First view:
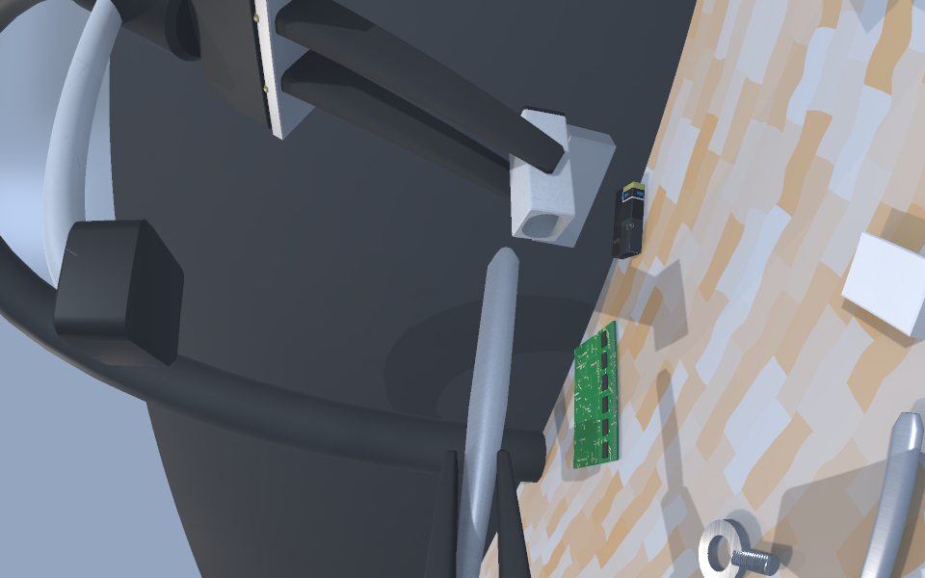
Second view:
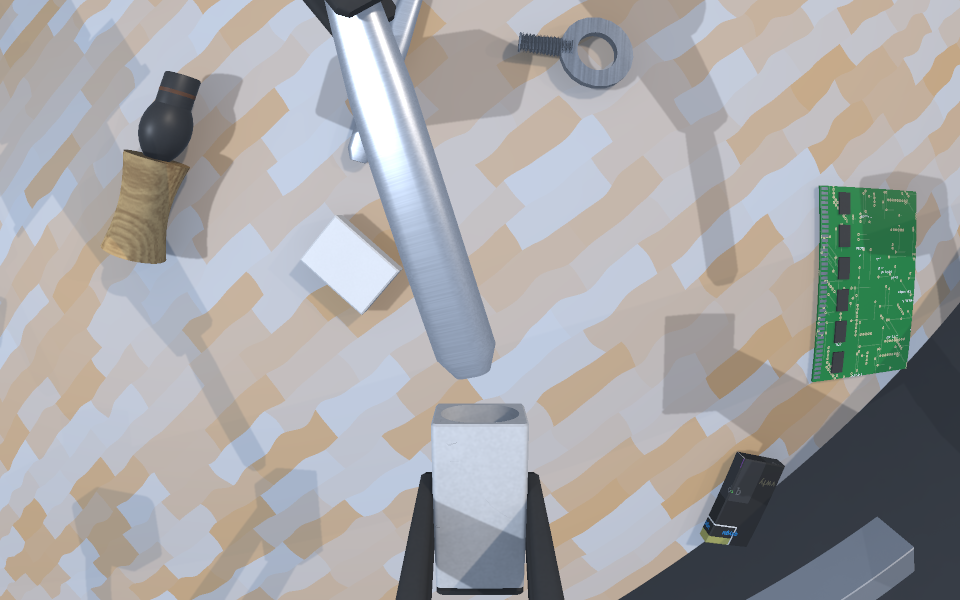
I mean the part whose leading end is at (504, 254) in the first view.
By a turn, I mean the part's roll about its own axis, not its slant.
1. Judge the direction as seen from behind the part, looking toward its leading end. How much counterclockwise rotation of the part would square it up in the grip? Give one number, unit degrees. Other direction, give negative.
+29.7
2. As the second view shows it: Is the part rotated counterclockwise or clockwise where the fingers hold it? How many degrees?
29.7° clockwise
